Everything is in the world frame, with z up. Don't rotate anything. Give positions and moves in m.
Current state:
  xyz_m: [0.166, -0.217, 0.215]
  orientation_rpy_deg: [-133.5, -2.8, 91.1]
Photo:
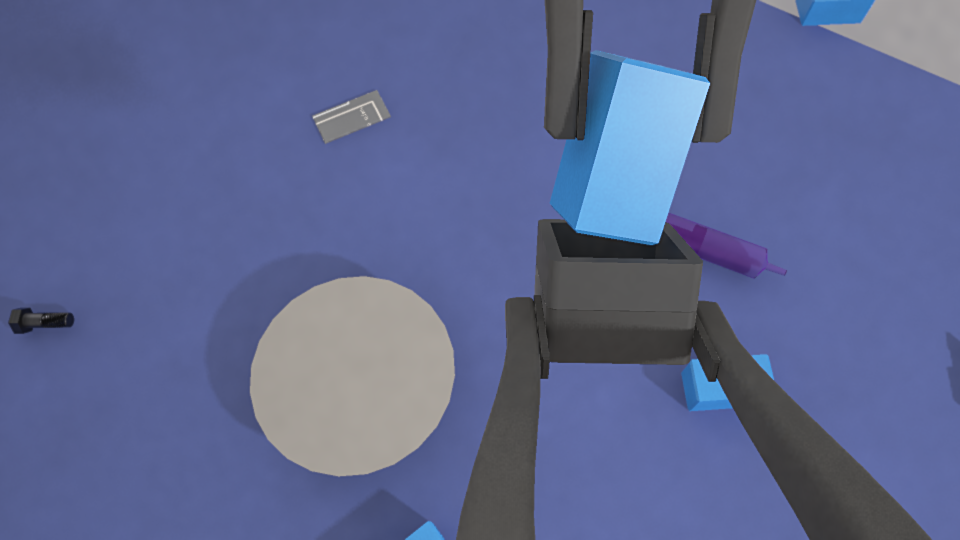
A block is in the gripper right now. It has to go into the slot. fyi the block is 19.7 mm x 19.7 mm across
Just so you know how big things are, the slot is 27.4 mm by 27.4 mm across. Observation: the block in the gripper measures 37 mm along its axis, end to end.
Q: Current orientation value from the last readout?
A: [-133.5, -2.8, 91.1]
